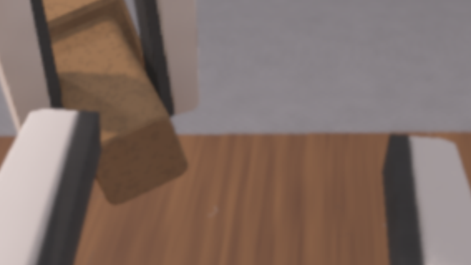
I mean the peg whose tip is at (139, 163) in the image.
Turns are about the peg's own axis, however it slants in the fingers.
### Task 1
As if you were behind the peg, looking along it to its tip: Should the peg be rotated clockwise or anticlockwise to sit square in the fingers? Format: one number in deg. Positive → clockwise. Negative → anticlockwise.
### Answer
-15
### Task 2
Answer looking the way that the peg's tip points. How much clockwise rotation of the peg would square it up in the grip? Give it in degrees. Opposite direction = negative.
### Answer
-15
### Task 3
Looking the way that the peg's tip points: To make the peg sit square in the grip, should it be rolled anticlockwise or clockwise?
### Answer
anticlockwise
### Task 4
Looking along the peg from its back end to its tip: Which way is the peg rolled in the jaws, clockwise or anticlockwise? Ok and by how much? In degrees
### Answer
clockwise, 15°
